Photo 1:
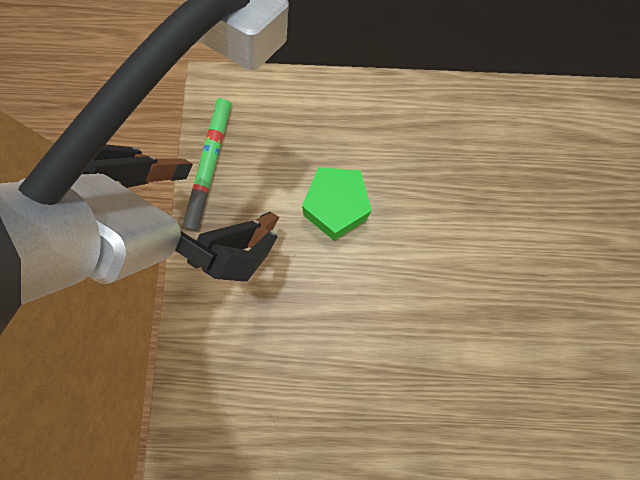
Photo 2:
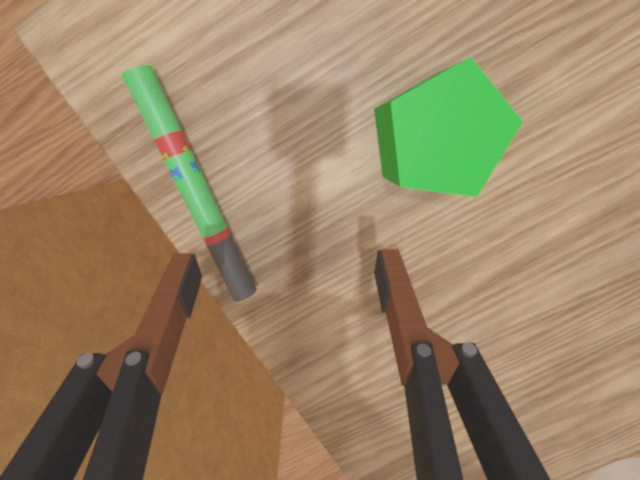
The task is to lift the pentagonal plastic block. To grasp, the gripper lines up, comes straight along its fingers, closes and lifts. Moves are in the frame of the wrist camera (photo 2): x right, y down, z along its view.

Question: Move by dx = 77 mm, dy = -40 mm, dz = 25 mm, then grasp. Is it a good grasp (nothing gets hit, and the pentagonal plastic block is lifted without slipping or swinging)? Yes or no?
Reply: Yes

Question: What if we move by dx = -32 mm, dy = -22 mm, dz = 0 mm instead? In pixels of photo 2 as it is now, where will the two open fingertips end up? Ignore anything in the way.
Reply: (127, 216) and (305, 213)

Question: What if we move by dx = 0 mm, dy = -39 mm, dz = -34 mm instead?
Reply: (164, 161) and (391, 158)

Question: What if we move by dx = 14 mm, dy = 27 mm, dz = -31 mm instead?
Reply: (206, 347) and (426, 341)

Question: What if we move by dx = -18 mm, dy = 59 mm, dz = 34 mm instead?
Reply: (188, 368) and (333, 363)
